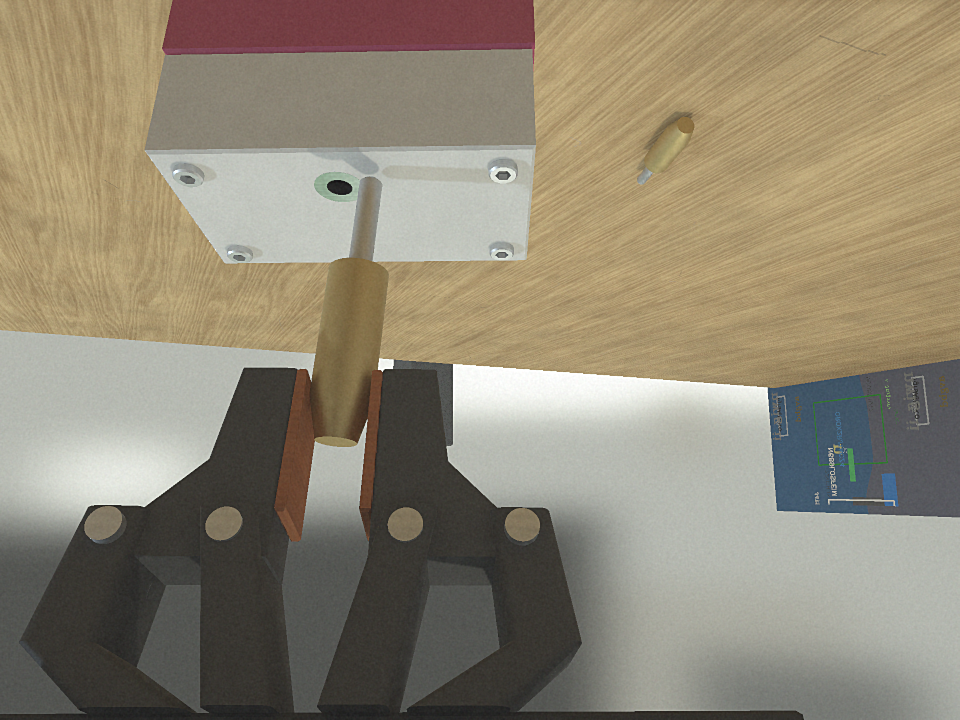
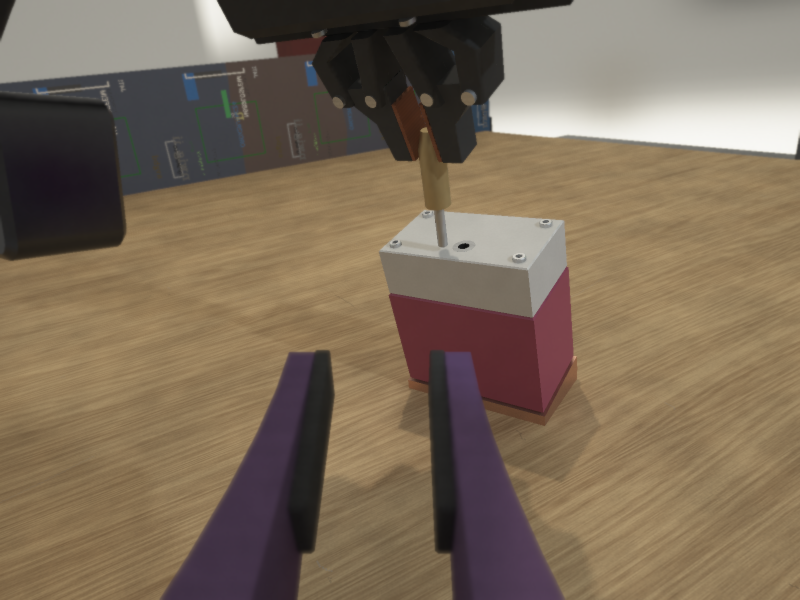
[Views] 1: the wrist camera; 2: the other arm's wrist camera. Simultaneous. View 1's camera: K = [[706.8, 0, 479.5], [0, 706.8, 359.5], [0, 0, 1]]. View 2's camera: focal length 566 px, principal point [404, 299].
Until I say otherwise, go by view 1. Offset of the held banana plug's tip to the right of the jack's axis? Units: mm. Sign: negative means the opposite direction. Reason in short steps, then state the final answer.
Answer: Leading end at [371, 180], jack at [339, 187]
Gap along the axis ≈ 2.0 mm
Pushed straight in, it lands at [372, 171]
Its miss has a component of 31.0 px right
Scale that way ≈ 5.66 px/mm
Offset = 31.0 / 5.66 = 5.5 mm
=> +5.5
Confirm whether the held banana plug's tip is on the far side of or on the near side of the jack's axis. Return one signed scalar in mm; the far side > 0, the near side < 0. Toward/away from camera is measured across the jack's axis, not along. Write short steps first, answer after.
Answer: View 1: leading end at [371, 180], jack at [339, 187]
View 2: leading end at [443, 245], jack at [463, 246]
Let g be the gap along the axis, d the offset away from view 1's camera, and s the offset to the right in view 1
s ≈ 5.5 mm
In view 1 it looks -1.8 mm out along the axis: 0.82 g + 0.57 d - 0.01 s = -1.8
In view 2 it looks -8.1 mm across the axis (right is positive): 0.71 d - 0.71 s = -8.1
Solving: g = 2.0 mm, d = -5.9 mm
=> -5.9
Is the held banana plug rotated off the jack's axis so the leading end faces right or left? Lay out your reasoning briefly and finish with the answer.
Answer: Leading end at [371, 180]
30 mm back along its center line: [350, 338]
If it were straight, that would be at [360, 337]
The difference has a component of 10.6 px left
At about 6.32 px/mm, that's 10.6 / 6.32 = 1.7 mm
Its tail end leans asin(1.7 / 30) = 3° that way, so its leading end points right
=> Right
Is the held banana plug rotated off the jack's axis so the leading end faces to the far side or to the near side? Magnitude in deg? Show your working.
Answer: If it were straight, the held banana plug would be seen about 54° from end-on
It's seen about 56° from end-on
Its tail end leans 56 - 54 = 2° to the far side, so its leading end points to the near side
=> Near side, 2°
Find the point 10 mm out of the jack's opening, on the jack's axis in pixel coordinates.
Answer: [335, 234]
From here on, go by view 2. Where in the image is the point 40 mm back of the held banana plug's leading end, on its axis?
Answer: [431, 148]
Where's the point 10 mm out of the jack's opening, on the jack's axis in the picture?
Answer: [459, 223]
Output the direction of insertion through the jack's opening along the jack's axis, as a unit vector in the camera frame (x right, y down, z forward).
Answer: [0.20, 0.82, 0.54]
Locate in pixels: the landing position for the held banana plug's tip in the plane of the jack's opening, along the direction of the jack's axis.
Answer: [443, 250]
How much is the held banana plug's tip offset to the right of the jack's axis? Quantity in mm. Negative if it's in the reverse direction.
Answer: -8.1
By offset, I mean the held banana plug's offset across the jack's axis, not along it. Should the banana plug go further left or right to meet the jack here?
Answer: right
